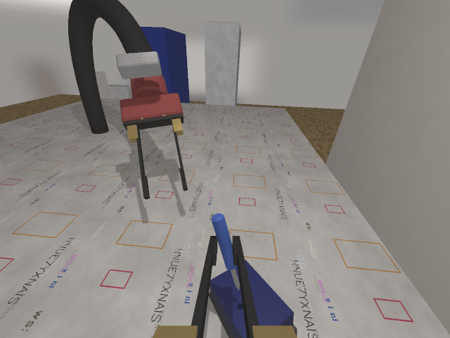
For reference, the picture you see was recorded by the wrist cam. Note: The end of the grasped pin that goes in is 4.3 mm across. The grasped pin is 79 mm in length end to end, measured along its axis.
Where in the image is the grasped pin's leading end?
(239, 290)
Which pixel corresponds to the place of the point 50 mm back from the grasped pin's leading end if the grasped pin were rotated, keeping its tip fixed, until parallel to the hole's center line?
(235, 247)
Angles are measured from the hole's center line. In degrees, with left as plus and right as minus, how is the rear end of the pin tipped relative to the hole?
+9°
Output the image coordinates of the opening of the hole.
(240, 305)
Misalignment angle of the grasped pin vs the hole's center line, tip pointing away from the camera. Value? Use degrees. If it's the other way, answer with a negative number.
-5
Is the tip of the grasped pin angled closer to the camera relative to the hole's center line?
Yes
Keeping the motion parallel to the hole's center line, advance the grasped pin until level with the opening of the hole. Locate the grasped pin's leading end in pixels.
(240, 302)
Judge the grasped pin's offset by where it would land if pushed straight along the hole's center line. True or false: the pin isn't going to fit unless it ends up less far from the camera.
True
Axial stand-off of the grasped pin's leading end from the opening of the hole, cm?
1.64 cm
